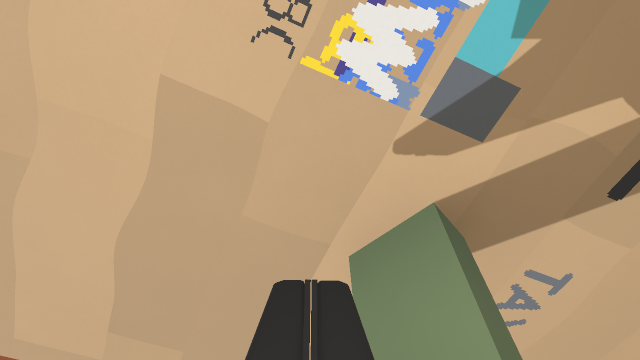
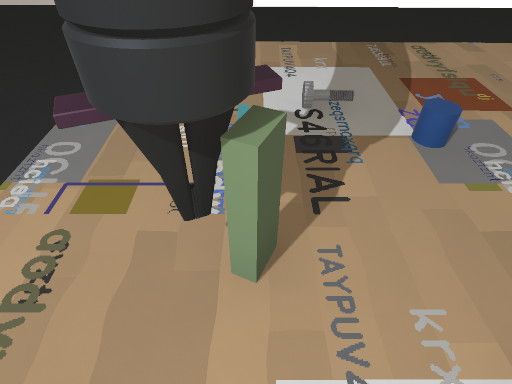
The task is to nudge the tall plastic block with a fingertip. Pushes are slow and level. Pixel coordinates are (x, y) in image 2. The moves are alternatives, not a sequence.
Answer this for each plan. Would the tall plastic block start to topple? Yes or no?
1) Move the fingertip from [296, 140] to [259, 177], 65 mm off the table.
Yes
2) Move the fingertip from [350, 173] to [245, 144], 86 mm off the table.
Yes
